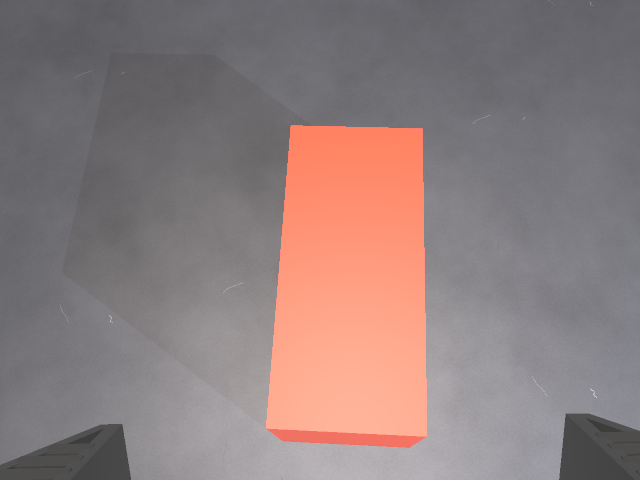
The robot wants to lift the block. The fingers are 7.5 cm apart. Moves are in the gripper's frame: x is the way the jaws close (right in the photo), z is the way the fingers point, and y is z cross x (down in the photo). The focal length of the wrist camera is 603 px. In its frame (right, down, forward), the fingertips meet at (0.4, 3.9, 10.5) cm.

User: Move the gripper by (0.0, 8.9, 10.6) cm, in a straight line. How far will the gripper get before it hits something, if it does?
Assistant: All the way

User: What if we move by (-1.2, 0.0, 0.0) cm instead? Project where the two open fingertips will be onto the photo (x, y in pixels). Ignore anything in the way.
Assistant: (62, 467) and (492, 458)

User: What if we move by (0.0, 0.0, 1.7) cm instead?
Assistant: (153, 411) and (528, 402)

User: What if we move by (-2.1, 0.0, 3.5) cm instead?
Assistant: (85, 368) and (410, 359)

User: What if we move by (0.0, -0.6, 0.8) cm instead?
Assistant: (138, 411) and (547, 401)

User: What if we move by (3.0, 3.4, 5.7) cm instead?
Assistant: (313, 431) and (584, 425)
